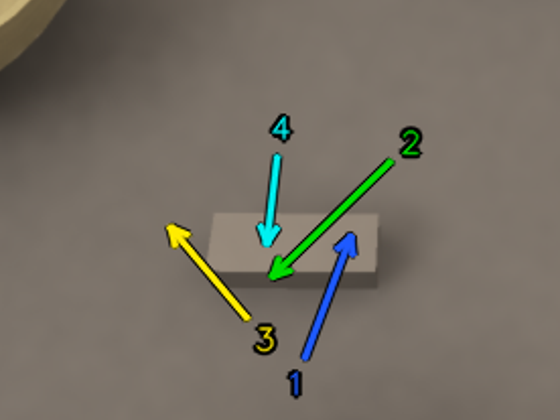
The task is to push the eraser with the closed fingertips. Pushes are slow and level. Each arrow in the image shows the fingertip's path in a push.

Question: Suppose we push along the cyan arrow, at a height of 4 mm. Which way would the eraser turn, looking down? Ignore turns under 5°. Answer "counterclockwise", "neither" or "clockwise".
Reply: counterclockwise
